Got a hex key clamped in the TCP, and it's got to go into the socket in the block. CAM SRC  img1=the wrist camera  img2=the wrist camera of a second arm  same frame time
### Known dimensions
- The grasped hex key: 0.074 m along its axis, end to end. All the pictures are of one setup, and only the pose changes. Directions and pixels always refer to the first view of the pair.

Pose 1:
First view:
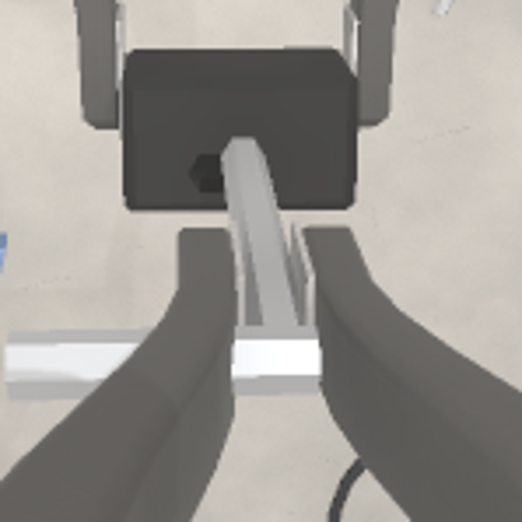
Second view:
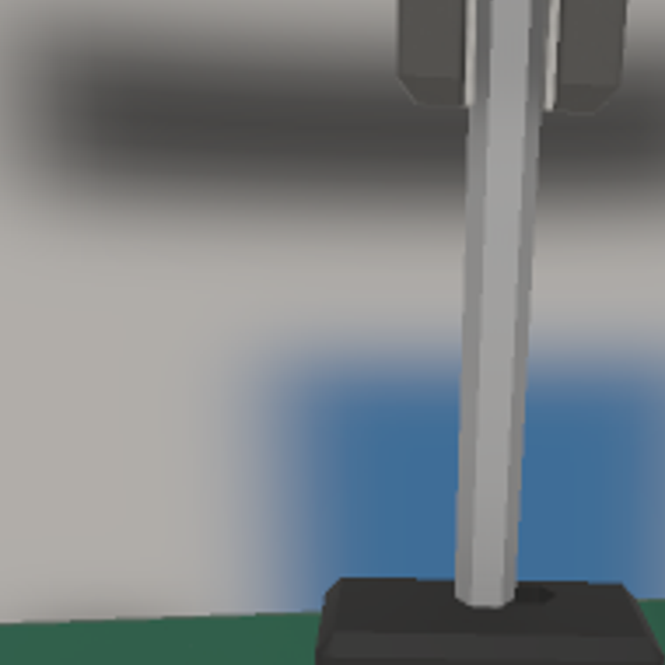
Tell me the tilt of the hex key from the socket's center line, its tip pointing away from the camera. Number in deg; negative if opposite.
0.0

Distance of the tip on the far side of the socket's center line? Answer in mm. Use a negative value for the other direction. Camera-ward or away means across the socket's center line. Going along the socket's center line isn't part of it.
-2.0

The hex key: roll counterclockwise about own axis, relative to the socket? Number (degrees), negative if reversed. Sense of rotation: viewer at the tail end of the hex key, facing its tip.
0.0

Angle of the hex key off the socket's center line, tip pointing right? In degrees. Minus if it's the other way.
0.0
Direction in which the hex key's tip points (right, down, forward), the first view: [-0.06, -0.33, 0.94]

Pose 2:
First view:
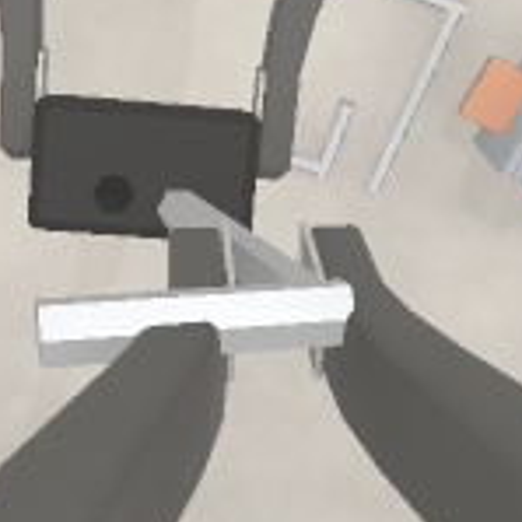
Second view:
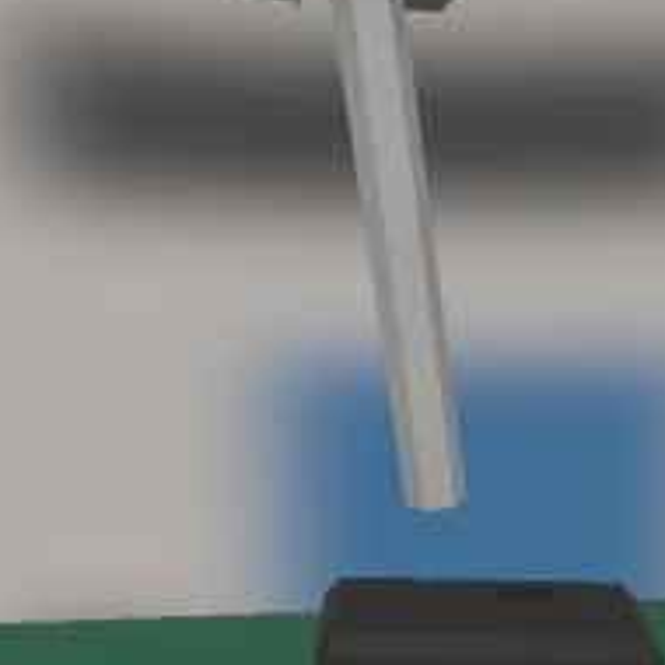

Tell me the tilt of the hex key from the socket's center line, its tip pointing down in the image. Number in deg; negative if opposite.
-1.8

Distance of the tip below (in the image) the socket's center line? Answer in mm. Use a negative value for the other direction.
1.4

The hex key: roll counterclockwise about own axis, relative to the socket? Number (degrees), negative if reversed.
6.3

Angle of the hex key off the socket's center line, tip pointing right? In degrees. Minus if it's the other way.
-8.9
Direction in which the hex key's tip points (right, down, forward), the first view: [-0.23, -0.16, 0.96]

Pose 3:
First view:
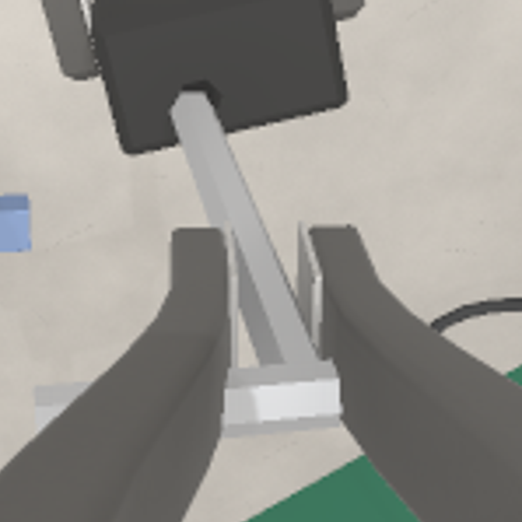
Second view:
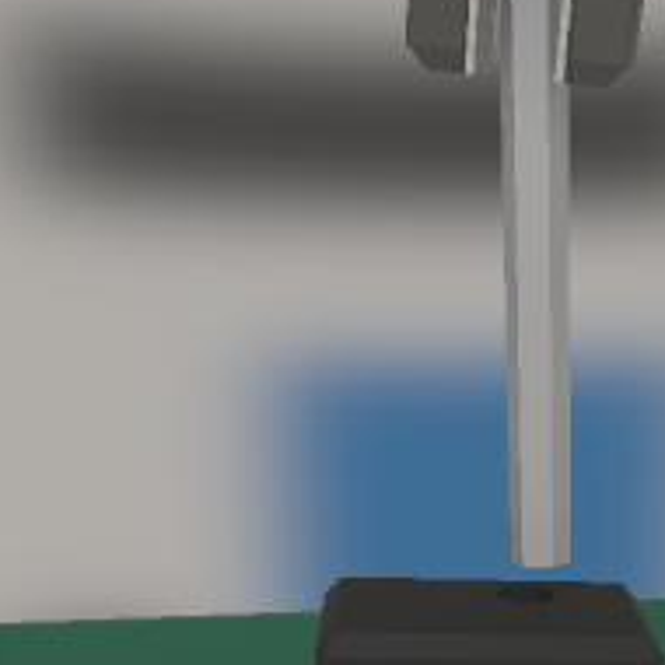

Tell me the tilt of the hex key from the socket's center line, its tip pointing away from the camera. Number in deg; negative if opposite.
-6.6

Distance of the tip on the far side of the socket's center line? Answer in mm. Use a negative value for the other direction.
0.0

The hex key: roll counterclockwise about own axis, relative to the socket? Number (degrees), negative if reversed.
-12.3

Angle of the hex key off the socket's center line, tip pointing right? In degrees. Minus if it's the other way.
-3.6
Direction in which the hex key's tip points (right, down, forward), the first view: [-0.19, -0.47, 0.86]

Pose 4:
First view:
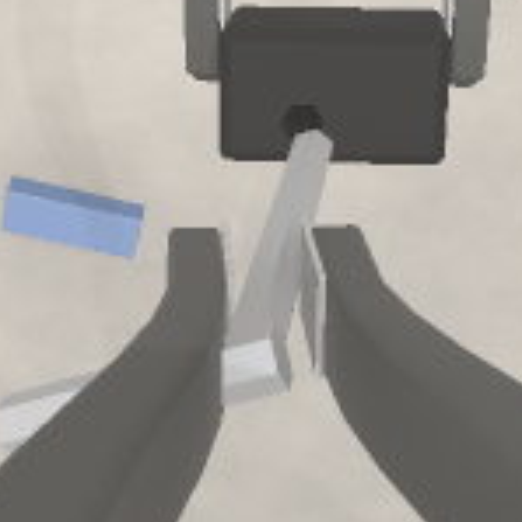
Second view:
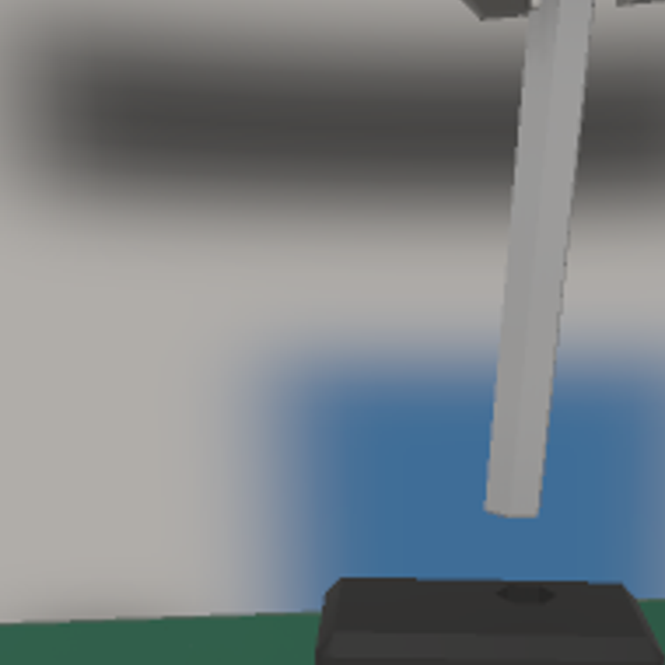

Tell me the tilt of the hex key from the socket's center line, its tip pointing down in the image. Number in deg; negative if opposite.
-1.4

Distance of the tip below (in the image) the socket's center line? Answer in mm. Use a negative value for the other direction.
1.6

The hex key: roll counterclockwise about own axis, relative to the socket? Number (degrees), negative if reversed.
19.4

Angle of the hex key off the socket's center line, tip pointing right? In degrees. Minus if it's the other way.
2.9
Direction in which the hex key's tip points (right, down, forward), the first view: [0.12, -0.35, 0.93]
